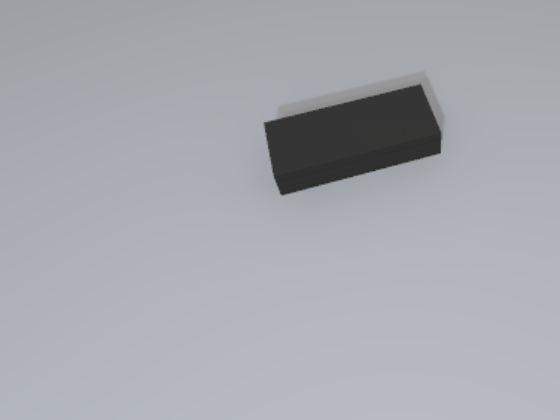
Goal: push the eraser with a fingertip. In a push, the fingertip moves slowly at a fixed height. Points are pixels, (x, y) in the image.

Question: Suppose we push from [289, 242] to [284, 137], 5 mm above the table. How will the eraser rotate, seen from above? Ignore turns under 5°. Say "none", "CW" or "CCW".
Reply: CW
